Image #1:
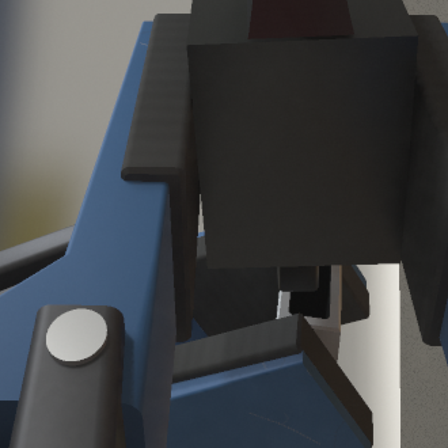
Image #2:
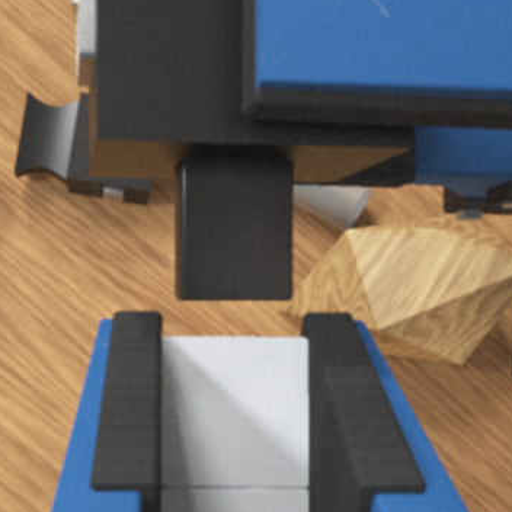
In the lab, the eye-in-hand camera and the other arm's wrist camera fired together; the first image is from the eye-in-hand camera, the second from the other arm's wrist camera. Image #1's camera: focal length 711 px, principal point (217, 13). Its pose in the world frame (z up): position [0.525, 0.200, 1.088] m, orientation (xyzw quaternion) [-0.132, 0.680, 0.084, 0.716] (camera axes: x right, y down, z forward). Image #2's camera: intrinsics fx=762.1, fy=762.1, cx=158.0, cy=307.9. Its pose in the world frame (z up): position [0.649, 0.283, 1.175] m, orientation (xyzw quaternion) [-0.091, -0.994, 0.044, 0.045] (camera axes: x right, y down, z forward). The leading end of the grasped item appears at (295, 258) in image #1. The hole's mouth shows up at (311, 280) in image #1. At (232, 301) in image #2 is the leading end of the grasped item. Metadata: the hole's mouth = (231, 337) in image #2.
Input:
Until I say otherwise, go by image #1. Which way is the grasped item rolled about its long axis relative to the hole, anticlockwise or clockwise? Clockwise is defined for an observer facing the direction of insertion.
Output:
Anticlockwise

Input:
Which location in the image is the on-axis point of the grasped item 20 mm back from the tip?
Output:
(293, 166)

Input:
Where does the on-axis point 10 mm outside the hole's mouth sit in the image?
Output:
(314, 238)

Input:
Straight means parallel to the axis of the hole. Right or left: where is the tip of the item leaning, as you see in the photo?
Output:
right

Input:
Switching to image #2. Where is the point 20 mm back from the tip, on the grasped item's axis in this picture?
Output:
(233, 148)

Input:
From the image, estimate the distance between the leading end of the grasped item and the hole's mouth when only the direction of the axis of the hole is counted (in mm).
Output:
4.7 mm

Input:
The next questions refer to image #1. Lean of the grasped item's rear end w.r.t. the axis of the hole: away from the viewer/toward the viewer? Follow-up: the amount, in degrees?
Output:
0°

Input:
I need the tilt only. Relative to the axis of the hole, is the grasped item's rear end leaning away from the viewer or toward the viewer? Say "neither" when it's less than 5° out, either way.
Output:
neither

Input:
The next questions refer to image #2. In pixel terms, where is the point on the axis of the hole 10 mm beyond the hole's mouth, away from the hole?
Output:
(231, 263)

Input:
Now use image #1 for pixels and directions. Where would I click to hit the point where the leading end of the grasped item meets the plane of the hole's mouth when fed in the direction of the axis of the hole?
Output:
(293, 277)

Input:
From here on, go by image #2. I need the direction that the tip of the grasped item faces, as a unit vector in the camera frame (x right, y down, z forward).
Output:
[0.00, 1.00, 0.01]

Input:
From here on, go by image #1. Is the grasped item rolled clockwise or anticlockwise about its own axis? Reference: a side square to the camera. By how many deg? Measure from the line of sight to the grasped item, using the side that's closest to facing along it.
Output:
Anticlockwise, 3°

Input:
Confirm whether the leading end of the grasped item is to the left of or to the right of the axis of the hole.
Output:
Left

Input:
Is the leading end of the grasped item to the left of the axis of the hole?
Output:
Yes

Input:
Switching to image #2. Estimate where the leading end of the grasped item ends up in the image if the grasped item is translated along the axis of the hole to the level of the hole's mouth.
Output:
(232, 337)
